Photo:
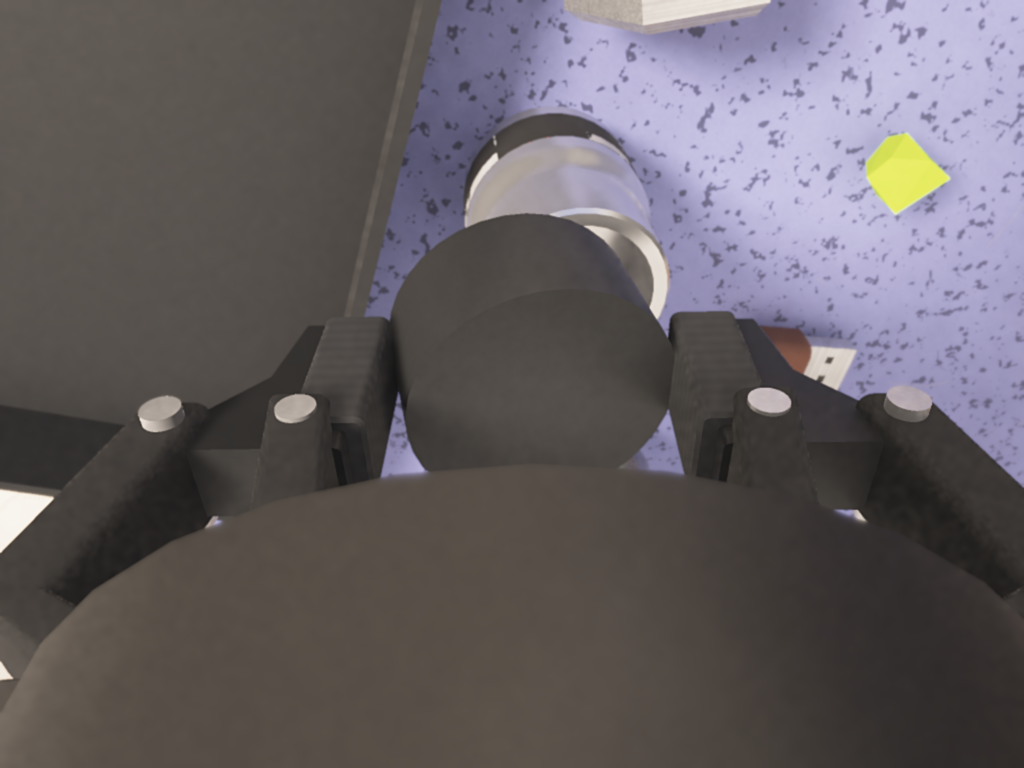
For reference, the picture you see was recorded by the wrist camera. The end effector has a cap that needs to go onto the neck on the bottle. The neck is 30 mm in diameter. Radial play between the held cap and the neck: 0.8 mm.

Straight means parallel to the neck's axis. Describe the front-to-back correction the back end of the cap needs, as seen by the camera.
Leaning toward the camera

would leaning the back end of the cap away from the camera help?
no

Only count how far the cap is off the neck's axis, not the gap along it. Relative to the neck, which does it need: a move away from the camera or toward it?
away

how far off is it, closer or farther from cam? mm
closer, 5.1 mm

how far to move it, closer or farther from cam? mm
farther, 5.1 mm

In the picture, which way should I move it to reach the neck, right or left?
right

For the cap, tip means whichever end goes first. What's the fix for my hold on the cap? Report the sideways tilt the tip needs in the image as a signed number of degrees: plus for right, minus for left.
7°

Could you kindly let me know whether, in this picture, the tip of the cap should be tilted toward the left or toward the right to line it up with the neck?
The tip should be tilted toward the right.
